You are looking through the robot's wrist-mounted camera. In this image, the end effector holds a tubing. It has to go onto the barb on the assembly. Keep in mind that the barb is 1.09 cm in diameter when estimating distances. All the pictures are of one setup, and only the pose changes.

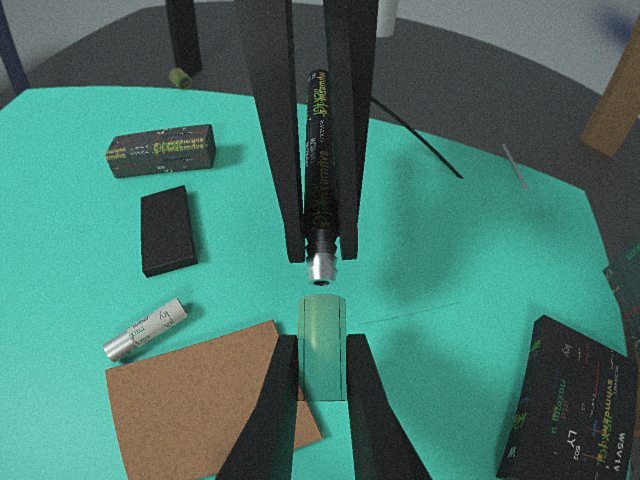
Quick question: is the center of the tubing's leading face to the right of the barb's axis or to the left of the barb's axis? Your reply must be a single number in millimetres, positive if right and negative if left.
0

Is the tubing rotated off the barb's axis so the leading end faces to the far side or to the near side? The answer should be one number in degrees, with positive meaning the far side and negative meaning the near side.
0
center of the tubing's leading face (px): (321, 300)
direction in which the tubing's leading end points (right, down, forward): [-0.01, -0.89, 0.46]

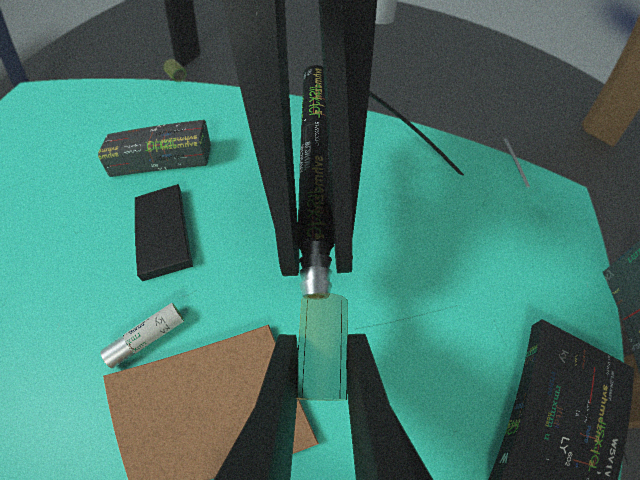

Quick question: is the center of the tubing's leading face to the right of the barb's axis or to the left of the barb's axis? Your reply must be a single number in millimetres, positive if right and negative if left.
+3

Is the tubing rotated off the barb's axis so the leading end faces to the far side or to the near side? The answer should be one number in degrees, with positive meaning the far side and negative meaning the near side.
+7
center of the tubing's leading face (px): (324, 300)
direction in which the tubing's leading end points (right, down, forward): [0.04, -0.85, 0.52]

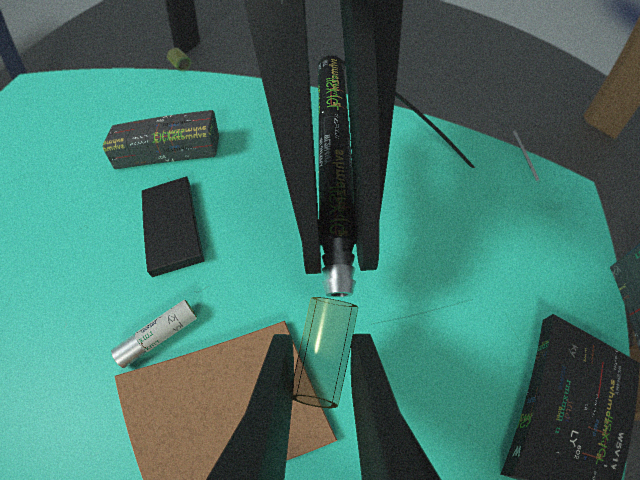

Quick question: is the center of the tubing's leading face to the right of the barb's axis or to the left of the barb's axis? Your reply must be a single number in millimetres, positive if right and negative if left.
-2

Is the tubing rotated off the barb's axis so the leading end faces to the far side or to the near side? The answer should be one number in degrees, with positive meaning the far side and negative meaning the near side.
-4
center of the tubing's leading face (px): (334, 302)
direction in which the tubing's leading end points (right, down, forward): [0.20, -0.94, 0.29]

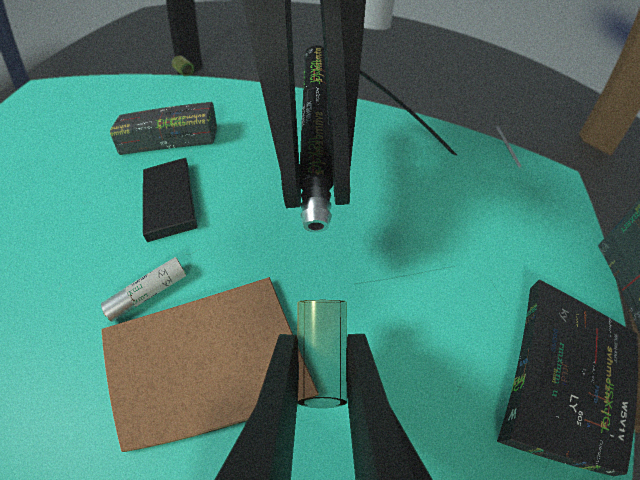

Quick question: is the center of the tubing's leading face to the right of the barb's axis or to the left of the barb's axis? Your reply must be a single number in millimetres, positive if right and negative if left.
+2

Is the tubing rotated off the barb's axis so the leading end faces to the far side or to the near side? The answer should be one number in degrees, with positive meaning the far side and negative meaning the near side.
-12
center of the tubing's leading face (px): (322, 301)
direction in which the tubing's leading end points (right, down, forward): [0.00, -0.97, 0.26]

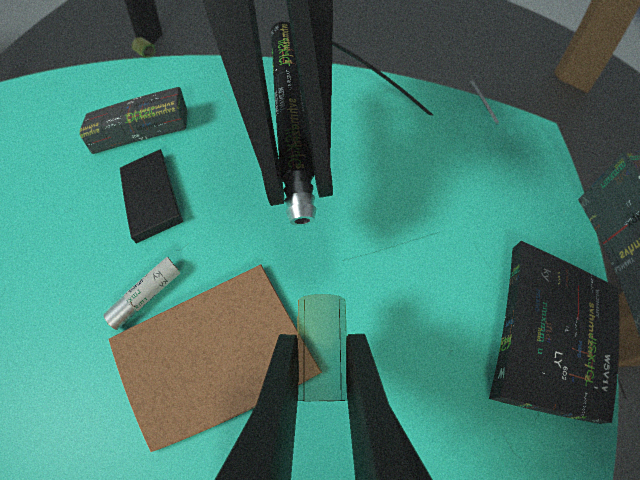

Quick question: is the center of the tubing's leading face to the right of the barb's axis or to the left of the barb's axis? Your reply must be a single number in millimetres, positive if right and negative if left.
+3

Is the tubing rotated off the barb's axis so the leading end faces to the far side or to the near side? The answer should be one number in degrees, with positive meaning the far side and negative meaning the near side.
+9
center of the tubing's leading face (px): (321, 300)
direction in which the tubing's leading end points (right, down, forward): [-0.01, -0.89, 0.46]

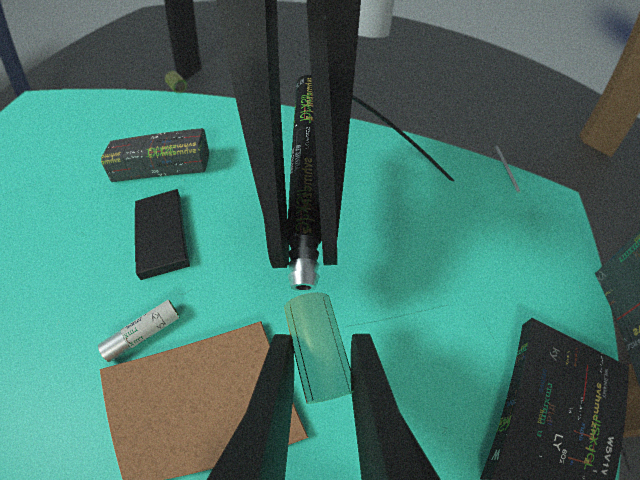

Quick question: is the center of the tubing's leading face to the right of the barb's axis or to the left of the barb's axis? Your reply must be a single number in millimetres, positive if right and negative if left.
+1

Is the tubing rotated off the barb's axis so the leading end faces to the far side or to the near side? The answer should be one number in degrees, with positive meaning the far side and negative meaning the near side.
+7
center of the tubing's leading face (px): (306, 302)
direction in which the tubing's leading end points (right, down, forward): [-0.24, -0.81, 0.54]

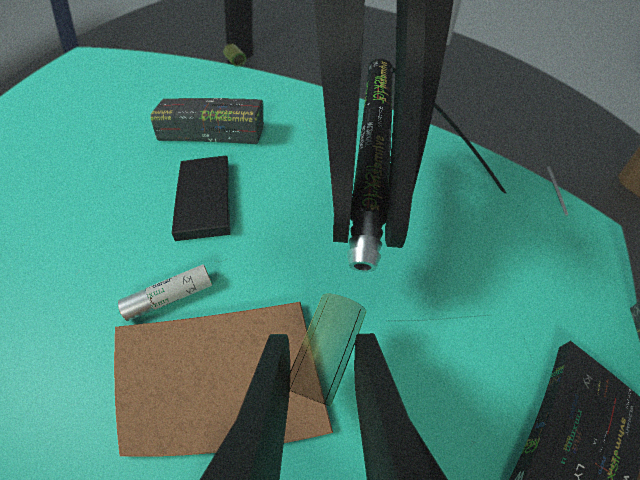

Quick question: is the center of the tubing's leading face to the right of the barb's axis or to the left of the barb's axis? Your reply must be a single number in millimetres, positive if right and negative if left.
-4

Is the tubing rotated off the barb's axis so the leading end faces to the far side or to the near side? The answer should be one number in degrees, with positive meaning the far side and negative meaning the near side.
+1
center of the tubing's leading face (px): (344, 303)
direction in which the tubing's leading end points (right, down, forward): [0.37, -0.83, 0.43]

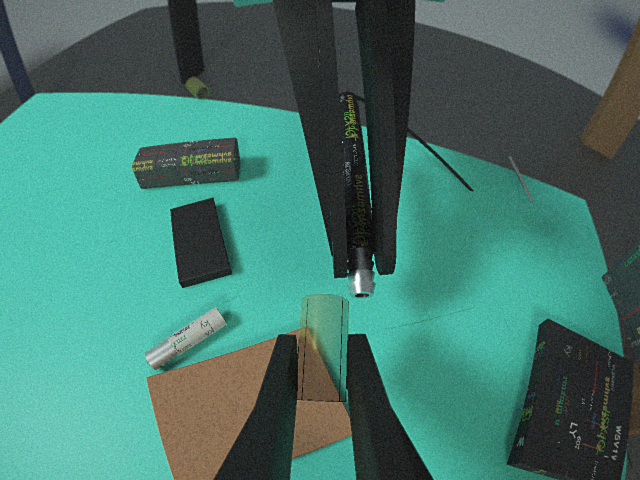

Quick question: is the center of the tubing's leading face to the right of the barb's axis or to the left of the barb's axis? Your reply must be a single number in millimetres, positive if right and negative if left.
-13
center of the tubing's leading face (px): (325, 300)
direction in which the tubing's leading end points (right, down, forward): [0.05, -0.89, 0.45]
